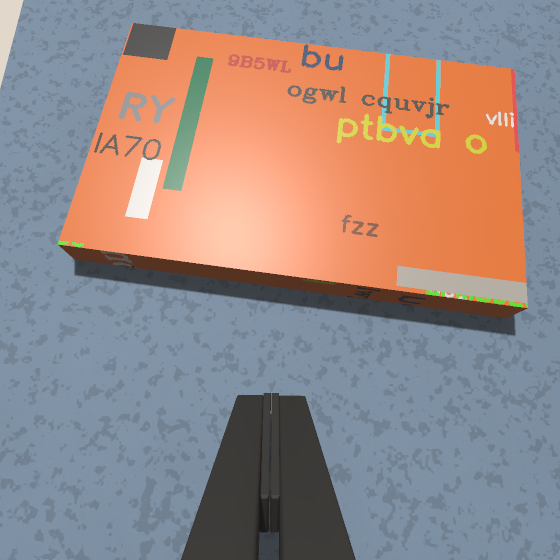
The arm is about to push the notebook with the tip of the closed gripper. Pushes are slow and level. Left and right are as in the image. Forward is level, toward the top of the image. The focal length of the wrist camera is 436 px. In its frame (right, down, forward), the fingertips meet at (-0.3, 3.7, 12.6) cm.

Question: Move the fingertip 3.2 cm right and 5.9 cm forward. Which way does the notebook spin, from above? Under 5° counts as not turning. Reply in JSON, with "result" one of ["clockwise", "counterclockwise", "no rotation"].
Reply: {"result": "counterclockwise"}

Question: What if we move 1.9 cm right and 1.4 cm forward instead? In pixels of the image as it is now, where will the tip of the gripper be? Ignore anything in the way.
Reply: (336, 358)

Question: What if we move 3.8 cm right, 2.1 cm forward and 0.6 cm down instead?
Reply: (390, 341)
